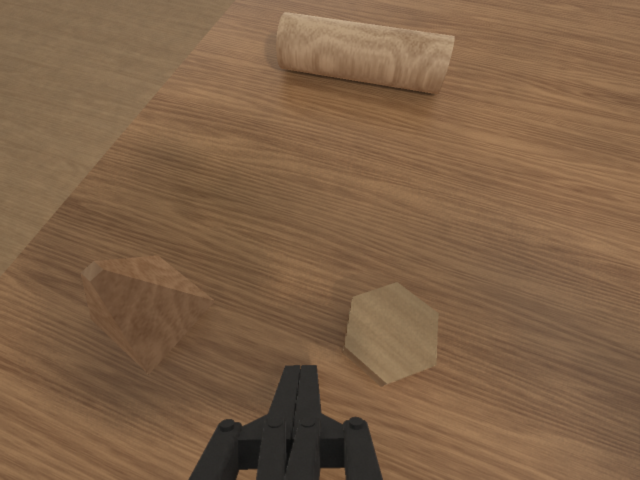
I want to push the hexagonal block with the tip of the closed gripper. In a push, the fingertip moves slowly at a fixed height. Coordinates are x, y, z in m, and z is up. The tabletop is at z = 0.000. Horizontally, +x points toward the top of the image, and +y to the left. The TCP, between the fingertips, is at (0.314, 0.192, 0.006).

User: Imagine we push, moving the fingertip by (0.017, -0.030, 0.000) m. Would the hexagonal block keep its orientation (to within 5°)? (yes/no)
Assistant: no
